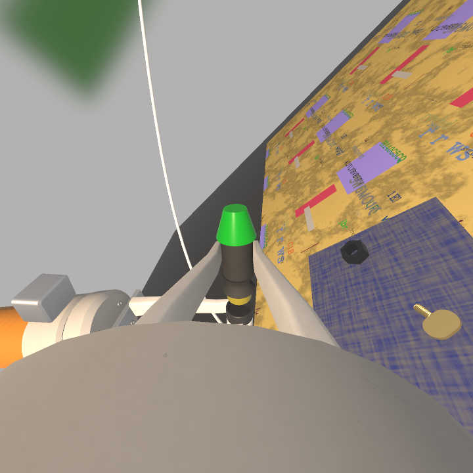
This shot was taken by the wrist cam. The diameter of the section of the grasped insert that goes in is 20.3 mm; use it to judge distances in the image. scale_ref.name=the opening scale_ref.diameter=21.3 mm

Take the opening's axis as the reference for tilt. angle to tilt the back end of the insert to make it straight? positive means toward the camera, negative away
+2°
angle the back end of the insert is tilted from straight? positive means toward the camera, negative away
-2°
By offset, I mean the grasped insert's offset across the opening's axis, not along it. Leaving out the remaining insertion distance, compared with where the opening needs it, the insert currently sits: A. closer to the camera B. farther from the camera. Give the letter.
A
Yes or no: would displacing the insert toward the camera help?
No
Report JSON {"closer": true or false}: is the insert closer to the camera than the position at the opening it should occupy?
{"closer": true}
